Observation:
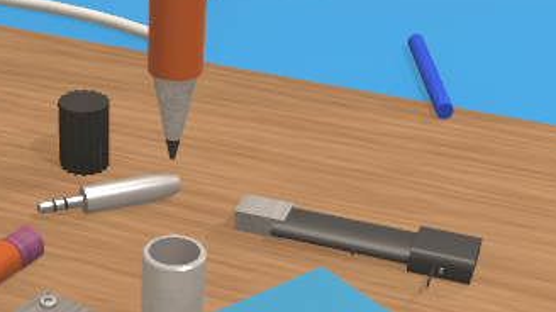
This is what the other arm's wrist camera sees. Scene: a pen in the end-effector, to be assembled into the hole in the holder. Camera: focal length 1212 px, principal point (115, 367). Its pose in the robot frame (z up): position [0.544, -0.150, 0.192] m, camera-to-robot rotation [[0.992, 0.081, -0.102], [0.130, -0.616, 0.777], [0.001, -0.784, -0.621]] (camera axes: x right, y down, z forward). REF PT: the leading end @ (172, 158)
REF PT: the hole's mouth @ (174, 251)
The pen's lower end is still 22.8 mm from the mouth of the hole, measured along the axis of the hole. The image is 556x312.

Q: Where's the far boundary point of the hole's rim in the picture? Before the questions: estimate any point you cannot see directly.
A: (174, 237)
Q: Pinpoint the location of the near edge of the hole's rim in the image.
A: (174, 265)
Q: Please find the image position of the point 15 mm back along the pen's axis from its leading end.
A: (174, 82)
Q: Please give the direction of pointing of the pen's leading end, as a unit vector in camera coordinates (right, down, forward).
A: [0.00, 0.78, 0.62]
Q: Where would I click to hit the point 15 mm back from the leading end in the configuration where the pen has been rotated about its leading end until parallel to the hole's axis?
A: (174, 82)
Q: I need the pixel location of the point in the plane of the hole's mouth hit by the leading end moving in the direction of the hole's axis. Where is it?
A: (168, 261)
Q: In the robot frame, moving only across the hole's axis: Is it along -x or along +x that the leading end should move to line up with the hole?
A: +x
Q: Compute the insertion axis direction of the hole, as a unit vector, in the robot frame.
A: [0.00, 0.00, -1.00]
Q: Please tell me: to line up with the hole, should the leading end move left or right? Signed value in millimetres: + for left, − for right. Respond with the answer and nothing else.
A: -1.0
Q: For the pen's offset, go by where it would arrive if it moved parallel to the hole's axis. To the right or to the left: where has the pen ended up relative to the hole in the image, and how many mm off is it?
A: To the left, 1.0 mm
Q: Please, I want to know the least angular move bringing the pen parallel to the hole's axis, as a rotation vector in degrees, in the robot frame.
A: [0, 0, 0]
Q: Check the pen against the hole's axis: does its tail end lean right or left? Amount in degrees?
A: 0 degrees
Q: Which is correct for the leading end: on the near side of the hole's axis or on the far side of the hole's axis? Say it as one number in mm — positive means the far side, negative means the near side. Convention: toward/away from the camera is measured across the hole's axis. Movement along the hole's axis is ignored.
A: -3.9
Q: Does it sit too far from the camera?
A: No.
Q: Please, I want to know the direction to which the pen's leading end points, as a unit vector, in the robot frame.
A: [0.00, 0.00, -1.00]
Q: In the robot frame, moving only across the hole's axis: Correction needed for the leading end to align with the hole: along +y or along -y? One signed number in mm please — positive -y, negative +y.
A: -4.0
